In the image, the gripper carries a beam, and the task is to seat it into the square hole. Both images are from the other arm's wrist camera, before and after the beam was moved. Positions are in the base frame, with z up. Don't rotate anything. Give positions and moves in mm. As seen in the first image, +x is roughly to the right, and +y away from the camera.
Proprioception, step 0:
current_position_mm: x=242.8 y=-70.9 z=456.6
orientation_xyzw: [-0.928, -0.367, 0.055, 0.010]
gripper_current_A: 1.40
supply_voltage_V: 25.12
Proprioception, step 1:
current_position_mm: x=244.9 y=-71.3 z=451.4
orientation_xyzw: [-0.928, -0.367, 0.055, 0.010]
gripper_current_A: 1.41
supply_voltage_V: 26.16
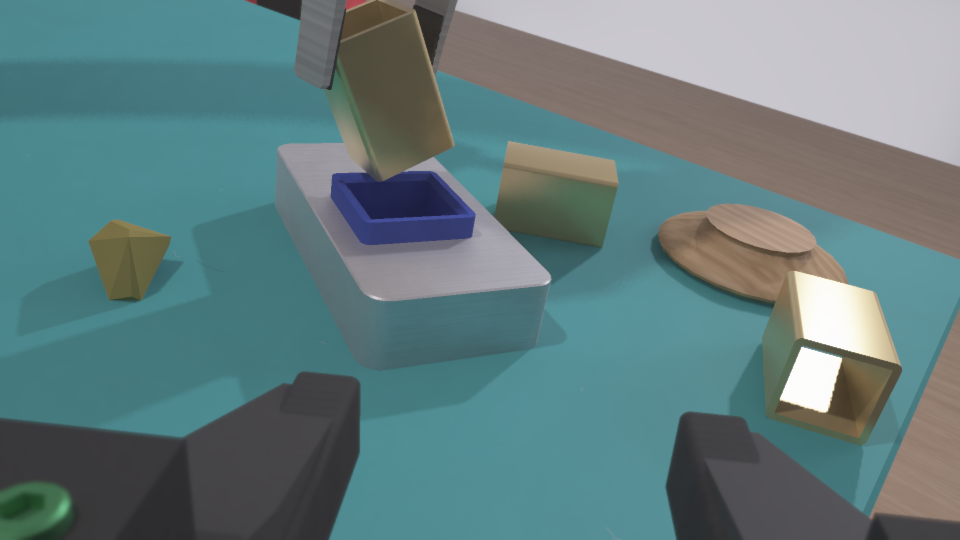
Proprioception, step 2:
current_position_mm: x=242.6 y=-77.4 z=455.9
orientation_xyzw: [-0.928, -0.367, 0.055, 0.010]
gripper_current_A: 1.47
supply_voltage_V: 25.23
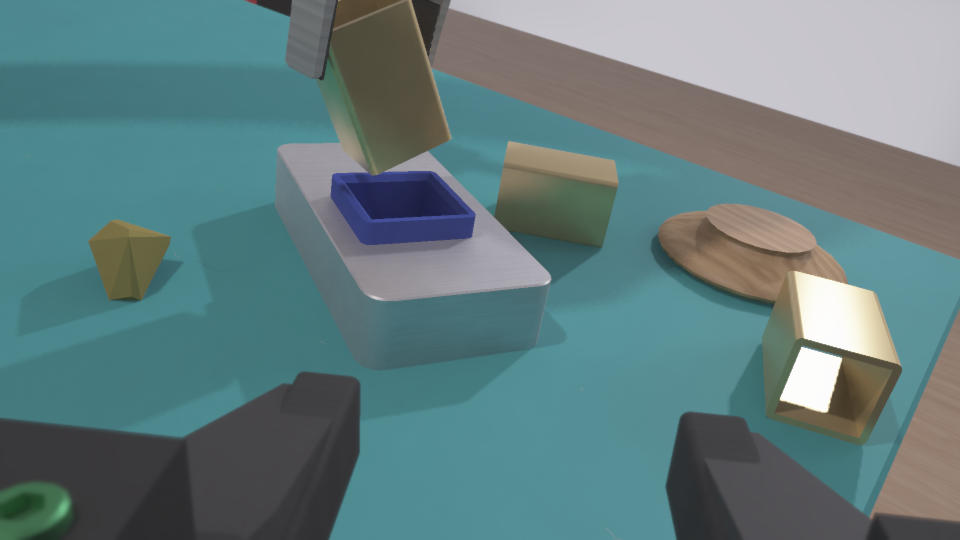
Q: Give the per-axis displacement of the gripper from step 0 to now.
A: x=-0.2 y=-6.5 z=-0.7
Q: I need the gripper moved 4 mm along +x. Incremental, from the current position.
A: x=4.0 y=0.0 z=0.0
